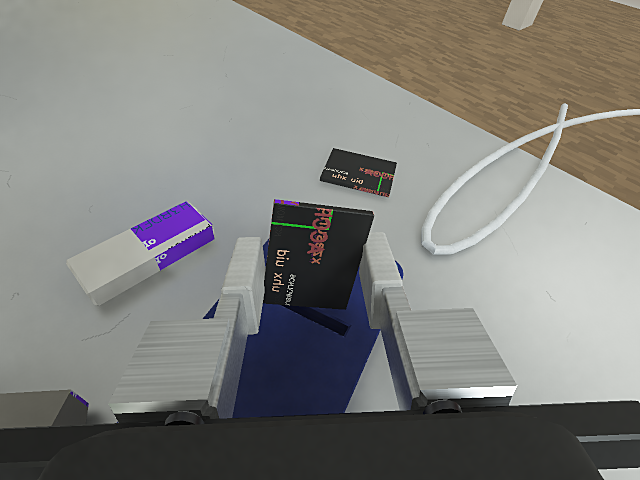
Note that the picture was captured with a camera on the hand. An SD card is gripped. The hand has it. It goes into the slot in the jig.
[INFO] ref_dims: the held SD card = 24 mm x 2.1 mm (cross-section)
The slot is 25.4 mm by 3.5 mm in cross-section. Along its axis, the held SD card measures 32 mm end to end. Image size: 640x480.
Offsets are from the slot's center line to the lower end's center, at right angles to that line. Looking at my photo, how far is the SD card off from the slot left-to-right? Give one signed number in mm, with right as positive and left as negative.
-0.8 mm

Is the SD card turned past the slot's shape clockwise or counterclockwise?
counterclockwise

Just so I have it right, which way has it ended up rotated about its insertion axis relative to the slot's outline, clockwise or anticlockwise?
Anticlockwise

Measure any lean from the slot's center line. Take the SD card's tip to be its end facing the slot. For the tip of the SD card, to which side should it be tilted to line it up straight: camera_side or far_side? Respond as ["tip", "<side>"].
["tip", "far_side"]

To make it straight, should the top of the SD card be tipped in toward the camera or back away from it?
It should be tipped 15 degrees in toward the camera.

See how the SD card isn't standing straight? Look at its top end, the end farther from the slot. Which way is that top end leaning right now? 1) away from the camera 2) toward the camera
1

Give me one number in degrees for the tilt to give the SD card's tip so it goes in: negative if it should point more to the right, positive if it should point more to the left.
-5°
